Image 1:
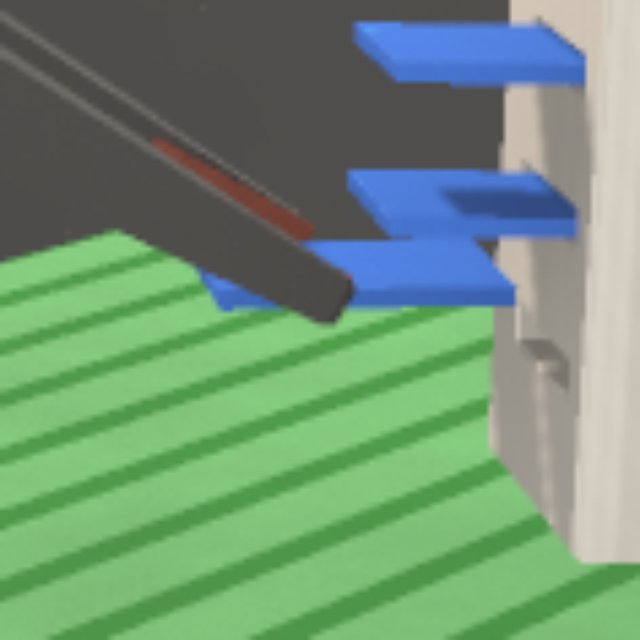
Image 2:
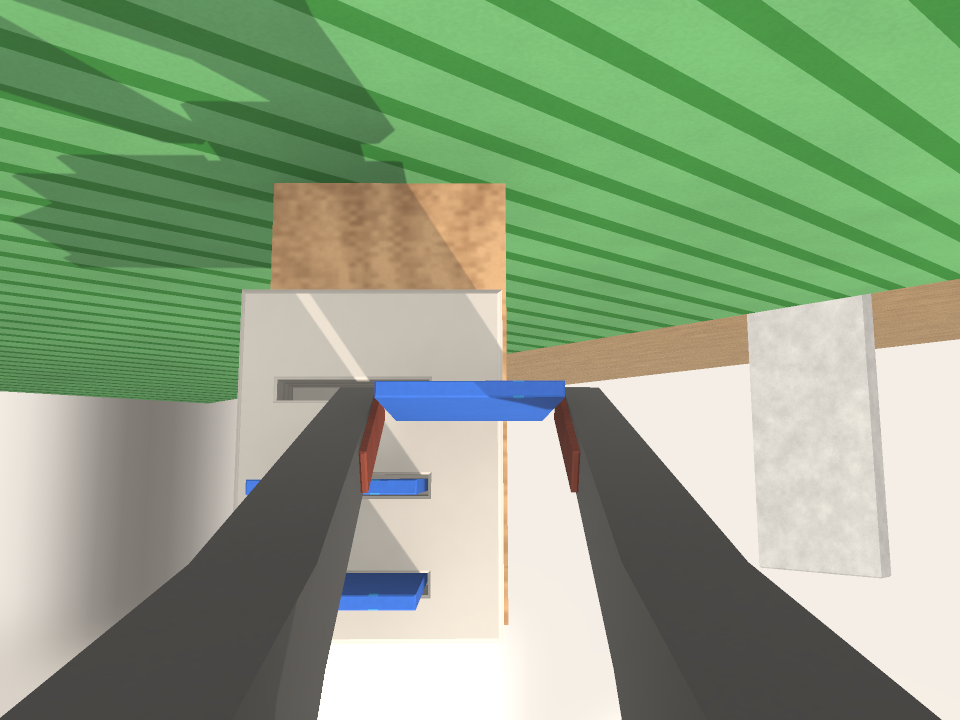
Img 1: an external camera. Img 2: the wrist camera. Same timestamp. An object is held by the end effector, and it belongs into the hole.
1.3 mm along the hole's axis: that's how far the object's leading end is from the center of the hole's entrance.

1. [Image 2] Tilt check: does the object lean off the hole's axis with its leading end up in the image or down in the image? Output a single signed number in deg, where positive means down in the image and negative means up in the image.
1
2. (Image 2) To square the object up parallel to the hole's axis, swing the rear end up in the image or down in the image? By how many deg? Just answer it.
down, 1°
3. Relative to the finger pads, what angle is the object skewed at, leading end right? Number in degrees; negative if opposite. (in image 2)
0
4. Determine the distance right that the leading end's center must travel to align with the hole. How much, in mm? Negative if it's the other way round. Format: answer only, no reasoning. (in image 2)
-19.4
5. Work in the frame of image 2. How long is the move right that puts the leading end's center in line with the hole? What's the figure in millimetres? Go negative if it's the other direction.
-19.4
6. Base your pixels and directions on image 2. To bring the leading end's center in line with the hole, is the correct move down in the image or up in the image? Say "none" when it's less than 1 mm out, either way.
up
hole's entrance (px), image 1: (541, 352)
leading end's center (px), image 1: (494, 271)
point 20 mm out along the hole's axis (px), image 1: (353, 350)
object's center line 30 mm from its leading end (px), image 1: (222, 275)
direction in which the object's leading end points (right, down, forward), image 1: [1.00, -0.01, 0.08]
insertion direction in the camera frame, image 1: [1.00, 0.01, 0.09]
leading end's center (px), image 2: (469, 414)
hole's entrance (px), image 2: (352, 389)
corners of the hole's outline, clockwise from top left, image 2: (276, 379), (429, 379), (429, 400), (276, 400)
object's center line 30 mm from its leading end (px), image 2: (469, 390)
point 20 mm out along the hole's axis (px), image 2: (332, 374)
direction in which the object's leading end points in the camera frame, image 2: [-0.01, 0.17, 0.99]
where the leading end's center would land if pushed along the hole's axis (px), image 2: (469, 415)
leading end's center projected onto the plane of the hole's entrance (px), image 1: (505, 271)
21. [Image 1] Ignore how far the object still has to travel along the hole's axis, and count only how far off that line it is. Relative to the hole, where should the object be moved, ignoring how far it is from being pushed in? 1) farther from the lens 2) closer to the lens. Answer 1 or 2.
2
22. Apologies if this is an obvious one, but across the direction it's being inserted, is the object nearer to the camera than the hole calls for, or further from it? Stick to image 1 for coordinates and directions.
further
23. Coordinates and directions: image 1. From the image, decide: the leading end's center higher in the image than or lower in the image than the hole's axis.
higher
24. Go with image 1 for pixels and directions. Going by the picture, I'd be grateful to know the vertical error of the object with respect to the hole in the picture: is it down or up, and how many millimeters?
Up, 8.5 mm
